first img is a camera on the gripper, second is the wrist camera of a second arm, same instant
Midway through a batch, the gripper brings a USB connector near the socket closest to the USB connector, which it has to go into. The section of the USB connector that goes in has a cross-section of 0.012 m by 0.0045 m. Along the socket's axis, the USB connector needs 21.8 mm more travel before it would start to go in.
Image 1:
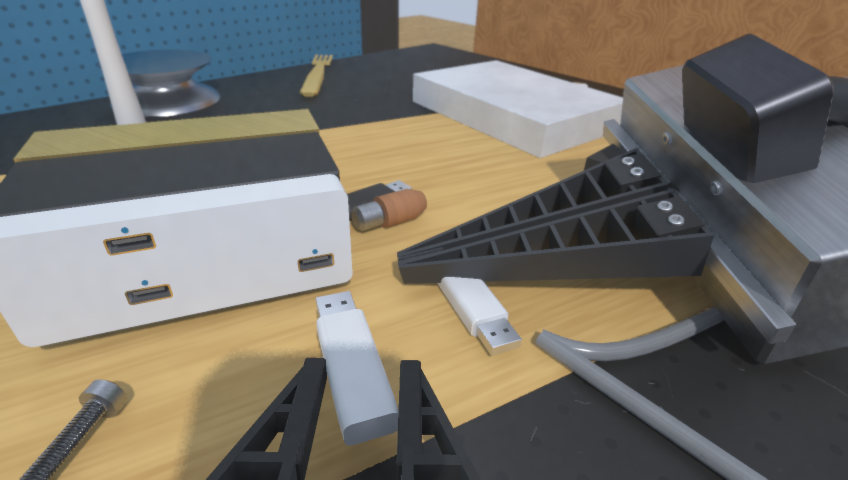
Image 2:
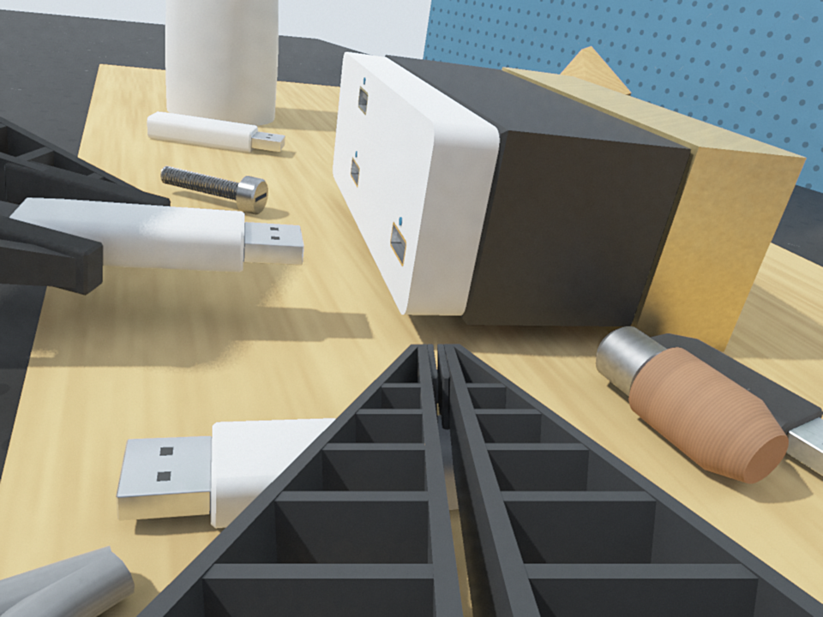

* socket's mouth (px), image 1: (316, 262)
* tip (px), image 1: (333, 298)
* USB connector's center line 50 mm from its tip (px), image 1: (369, 417)
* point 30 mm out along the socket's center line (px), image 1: (333, 313)
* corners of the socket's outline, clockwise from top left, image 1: (298, 260), (332, 254), (332, 264), (300, 271)
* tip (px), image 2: (301, 244)
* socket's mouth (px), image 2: (398, 243)
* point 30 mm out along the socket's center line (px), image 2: (261, 237)
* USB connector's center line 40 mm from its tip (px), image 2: (98, 233)
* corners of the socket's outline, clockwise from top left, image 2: (393, 223), (406, 243), (402, 264), (390, 243)
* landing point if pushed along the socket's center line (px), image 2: (399, 249)
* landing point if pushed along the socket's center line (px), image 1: (321, 263)
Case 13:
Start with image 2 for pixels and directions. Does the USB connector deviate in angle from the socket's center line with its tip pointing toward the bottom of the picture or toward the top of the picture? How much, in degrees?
down, 1 degree
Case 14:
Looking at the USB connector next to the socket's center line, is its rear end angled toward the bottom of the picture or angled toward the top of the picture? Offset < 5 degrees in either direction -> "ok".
ok
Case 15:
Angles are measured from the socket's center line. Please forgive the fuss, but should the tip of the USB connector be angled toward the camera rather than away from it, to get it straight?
No
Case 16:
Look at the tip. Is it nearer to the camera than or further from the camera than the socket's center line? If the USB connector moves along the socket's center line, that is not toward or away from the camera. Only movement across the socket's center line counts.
nearer
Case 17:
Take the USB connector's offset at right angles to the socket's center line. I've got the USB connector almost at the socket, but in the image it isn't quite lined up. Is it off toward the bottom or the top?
bottom
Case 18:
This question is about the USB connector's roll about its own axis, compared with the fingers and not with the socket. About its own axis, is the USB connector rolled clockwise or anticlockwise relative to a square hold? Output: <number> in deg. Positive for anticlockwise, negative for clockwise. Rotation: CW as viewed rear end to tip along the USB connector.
1
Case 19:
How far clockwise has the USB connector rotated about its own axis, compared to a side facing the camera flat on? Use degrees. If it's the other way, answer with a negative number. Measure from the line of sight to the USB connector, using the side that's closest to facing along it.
22
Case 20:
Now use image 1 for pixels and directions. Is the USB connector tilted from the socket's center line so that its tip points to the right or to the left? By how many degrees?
right, 2 degrees
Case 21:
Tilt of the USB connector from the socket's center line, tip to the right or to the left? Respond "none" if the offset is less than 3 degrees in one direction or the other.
none
